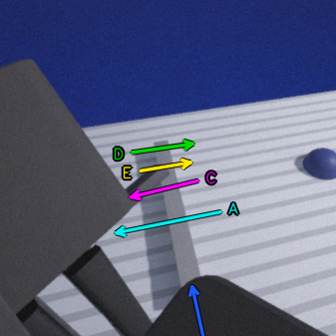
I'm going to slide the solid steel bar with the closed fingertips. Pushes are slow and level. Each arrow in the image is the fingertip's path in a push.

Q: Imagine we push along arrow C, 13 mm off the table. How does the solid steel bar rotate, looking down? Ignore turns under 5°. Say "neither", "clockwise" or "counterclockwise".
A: counterclockwise
